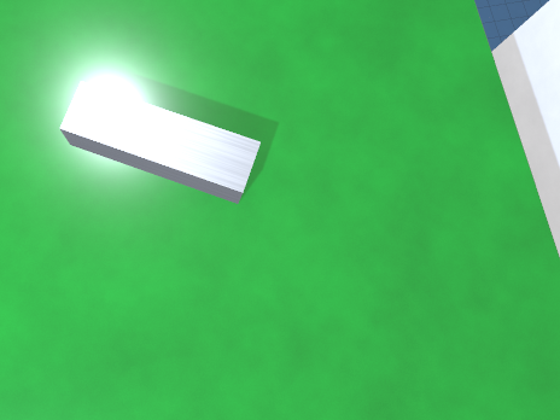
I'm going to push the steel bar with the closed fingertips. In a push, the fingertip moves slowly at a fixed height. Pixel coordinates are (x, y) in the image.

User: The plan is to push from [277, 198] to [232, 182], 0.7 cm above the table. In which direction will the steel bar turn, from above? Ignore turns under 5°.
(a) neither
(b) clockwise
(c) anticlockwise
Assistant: a
